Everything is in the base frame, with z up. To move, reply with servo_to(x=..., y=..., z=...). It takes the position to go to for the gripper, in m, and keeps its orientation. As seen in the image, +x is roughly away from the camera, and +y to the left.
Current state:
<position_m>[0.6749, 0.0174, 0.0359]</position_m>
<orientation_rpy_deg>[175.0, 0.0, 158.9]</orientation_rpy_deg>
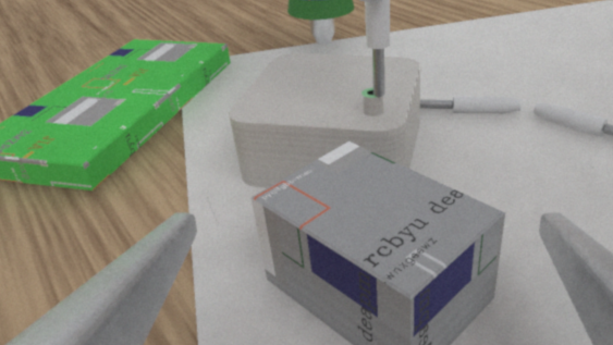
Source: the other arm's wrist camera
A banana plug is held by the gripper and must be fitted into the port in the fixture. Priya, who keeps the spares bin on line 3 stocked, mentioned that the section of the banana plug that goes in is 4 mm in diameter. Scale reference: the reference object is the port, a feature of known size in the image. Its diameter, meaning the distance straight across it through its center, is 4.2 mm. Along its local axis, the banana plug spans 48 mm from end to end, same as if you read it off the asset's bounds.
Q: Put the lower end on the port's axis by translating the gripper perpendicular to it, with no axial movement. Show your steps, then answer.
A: Now at [0.6749, 0.0174, 0.0359]
Move by [0.0027, 0.0021, 0.0000]
x: 0.6749 + 0.0027 = 0.6776
y: 0.0174 + 0.0021 = 0.0195
z: 0.0359 + 0.0000 = 0.0359
=> servo_to(x=0.6776, y=0.0195, z=0.0359)
